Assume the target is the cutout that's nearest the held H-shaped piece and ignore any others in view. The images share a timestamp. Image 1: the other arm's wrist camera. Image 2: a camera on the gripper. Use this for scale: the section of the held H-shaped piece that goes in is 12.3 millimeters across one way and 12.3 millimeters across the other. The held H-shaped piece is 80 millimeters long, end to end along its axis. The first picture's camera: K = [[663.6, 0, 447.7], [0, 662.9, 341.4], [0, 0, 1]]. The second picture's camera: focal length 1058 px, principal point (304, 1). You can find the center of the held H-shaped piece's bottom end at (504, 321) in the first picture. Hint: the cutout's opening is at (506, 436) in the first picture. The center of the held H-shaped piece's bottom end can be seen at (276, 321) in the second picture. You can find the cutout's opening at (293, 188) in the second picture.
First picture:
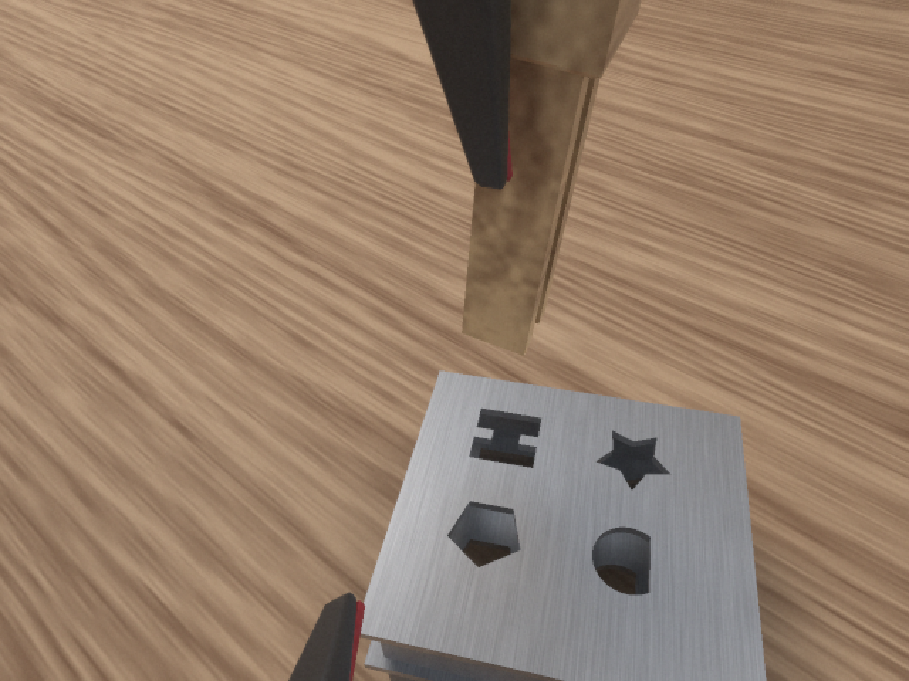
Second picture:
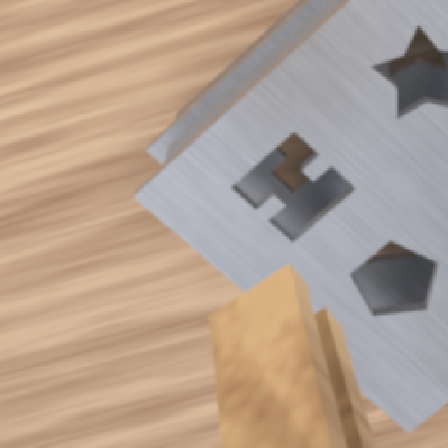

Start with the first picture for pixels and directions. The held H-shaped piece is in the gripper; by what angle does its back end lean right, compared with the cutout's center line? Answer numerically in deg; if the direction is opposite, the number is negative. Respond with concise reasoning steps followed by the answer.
Leading end at (504, 321)
50 mm back along its center line: (545, 73)
If it were straight, that would be at (516, 53)
The difference has a component of 29.8 px right
At about 7.53 px/mm, that's 29.8 / 7.53 = 4.0 mm
Its back end leans asin(4.0 / 50) = 5° that way, so its leading end points left
Final answer: 5
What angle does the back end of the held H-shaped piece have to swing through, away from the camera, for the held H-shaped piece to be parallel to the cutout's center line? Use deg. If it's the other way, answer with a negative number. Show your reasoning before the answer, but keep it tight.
If it were straight, the held H-shaped piece would be seen about 47° from end-on
It's seen about 41° from end-on
Its back end leans 47 - 41 = 6° closer to the camera, so its leading end points farther from the camera
Final answer: 6
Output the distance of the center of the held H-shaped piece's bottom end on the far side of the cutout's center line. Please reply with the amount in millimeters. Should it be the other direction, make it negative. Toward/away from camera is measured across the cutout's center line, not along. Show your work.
The first picture: leading end at (504, 321), cutout at (506, 436)
The second picture: leading end at (276, 321), cutout at (293, 188)
Let g be the gap along the axis, d the offset away from the first picture's camera, and s the offset to the right in the first picture
s ≈ -1.5 mm
In the first picture it looks 21.6 mm out along the axis: 0.61 g + 0.8 d + 0.01 s = 21.6
In the second picture it looks 16.8 mm out along the axis: 0.49 g - 0.54 d - 0.68 s = 16.8
Solving: g = 33.7 mm, d = 1.3 mm
Final answer: 1.3
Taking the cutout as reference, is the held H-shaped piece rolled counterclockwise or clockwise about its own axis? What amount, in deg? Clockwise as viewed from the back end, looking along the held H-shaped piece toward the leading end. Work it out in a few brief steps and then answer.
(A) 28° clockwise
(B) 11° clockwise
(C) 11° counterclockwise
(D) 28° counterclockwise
Across its leading end, its midline runs from (474, 310) to (534, 332)
Matched to the cutout, that would run from (472, 315) to (536, 328)
So it's rolled about 11° clockwise
Final answer: B
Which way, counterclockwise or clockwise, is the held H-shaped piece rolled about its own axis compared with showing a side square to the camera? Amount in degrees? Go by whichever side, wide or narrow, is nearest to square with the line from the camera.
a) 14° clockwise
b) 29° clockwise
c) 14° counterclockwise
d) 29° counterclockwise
a
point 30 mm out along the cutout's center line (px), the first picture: (511, 341)
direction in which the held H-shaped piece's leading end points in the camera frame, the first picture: [-0.04, 0.62, 0.78]
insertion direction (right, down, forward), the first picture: [0.03, 0.71, 0.70]
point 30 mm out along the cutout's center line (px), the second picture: (293, 303)
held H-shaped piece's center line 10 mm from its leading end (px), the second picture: (286, 373)
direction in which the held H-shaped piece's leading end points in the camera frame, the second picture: [-0.14, -0.34, 0.93]
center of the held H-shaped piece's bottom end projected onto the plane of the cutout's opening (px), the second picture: (279, 189)
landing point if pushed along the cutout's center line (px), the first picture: (499, 430)
